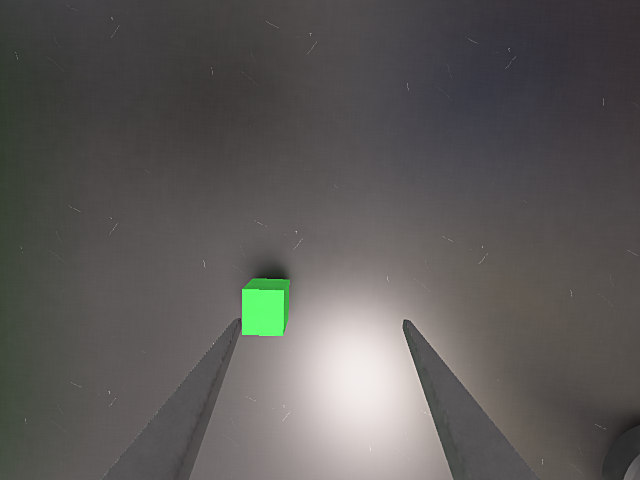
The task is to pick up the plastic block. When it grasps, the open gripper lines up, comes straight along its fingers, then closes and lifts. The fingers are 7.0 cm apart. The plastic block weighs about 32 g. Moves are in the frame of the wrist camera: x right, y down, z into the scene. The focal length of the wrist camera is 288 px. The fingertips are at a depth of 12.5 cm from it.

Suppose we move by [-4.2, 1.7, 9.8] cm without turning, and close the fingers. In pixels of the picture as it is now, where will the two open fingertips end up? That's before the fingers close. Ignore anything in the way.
[221, 307] and [312, 308]

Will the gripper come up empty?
No

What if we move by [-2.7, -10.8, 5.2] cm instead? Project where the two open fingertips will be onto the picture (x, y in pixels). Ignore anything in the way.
[221, 123] and [335, 123]

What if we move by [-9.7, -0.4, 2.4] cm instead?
[65, 300] and [200, 301]

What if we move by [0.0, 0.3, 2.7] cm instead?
[255, 312] and [388, 313]

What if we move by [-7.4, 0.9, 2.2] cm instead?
[108, 327] and [245, 328]
